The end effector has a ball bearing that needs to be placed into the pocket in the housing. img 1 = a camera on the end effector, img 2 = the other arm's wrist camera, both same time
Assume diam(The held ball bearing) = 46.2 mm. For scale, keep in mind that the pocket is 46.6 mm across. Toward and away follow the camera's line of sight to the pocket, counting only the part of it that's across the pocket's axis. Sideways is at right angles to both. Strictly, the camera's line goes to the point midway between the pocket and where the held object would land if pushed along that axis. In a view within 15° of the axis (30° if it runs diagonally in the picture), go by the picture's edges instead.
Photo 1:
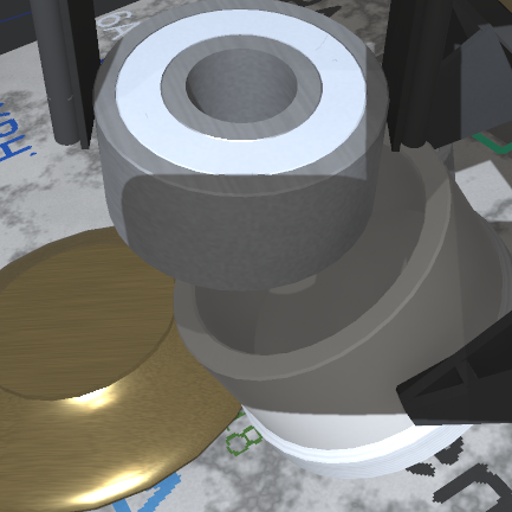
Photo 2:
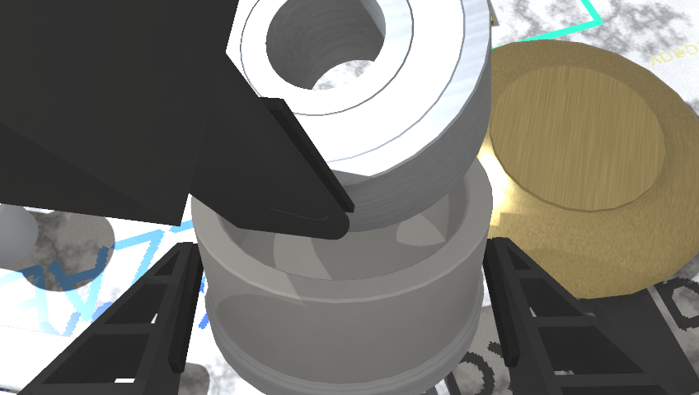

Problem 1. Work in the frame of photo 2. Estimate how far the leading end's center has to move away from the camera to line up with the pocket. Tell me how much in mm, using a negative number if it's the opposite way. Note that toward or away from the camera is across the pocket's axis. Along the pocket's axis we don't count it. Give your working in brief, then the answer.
Photo 2: leading end at (355, 104), pocket at (342, 184)
Photo 1: leading end at (240, 179), pocket at (303, 236)
Let g be the gap along the axis, d the offset away from photo 2's camera, and s the offset to the right in photo 2
s ≈ 2.6 mm
In photo 2 it looks 13.9 mm out along the axis: 0.77 g + 0.64 d - 0.01 s = 13.9
In photo 1 it looks -2.2 mm across the axis (right is positive): -0.98 d + 0.21 s = -2.2
Solving: g = 15.8 mm, d = 2.8 mm
Answer: -2.8
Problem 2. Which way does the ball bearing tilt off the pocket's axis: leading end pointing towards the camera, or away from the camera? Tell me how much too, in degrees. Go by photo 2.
30 deg away
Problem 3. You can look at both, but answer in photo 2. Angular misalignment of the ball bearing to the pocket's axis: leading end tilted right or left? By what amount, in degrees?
12 deg right
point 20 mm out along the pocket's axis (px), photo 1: (244, 163)
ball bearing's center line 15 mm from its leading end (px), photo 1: (241, 116)
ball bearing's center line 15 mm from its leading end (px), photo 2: (335, 60)
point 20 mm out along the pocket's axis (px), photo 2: (339, 92)
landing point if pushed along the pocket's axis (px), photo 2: (355, 174)
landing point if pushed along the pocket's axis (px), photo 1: (286, 235)
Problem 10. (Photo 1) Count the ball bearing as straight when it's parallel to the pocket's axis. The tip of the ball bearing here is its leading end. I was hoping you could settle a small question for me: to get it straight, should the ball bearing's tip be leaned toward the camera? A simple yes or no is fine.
Yes
